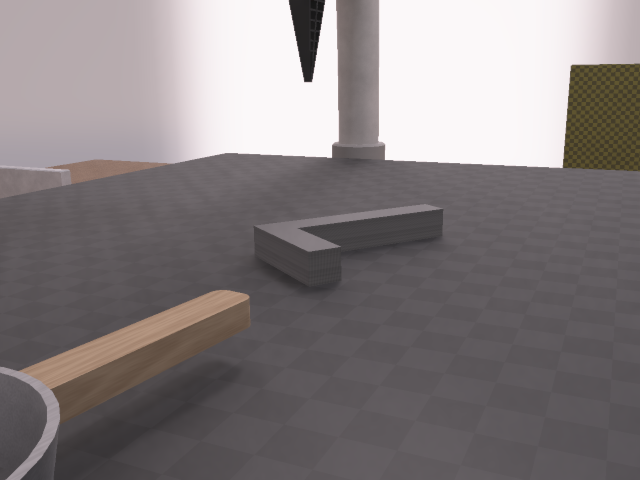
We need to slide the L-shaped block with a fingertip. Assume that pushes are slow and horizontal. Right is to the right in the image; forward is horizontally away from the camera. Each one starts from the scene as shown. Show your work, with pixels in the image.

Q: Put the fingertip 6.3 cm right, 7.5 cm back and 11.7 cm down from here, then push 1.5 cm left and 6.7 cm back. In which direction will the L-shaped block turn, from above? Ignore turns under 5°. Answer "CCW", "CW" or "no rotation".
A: Center of mass: [340, 237]
Path: [381, 222] to [370, 241]
Looking along the push, its line passes 2.2 cm left of the center of mass.
Pushing on the left turns it clockwise.
Answer: CW

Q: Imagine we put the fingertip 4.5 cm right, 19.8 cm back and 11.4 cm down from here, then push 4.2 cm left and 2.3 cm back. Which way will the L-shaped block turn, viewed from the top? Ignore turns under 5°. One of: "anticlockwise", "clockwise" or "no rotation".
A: Center of mass: [340, 237]
Path: [371, 257] to [308, 267]
Looking along the push, its line passes 5.8 cm left of the center of mass.
Pushing on the left turns it clockwise.
Answer: clockwise

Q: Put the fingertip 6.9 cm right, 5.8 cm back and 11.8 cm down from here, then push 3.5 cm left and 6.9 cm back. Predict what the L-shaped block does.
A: Center of mass: [340, 237]
Path: [386, 219] to [350, 238]
Looking along the push, its line passes 0.1 cm left of the center of mass.
The fingertip meets that side 56° from head-on, so it slides along it, and the force ends up left of the center of mass.
That turns it clockwise.
Answer: It slides, and turns clockwise by about 10° (seen from above).

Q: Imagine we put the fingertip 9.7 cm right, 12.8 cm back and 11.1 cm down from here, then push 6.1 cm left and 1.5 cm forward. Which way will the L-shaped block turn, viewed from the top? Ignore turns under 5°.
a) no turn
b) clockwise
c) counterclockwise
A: Center of mass: [340, 237]
Path: [431, 228] to [352, 225]
Looking along the push, its line passes 3.1 cm right of the center of mass.
Pushing on the right turns it counterclockwise.
Answer: c

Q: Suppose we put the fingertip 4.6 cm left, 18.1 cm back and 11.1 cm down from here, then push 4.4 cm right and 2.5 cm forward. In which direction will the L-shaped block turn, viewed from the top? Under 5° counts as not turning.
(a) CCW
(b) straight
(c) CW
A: Center of mass: [340, 237]
Path: [241, 247] to [304, 238]
Looking along the push, its line passes 0.1 cm left of the center of mass.
That leaves almost no lever to turn it.
Answer: b
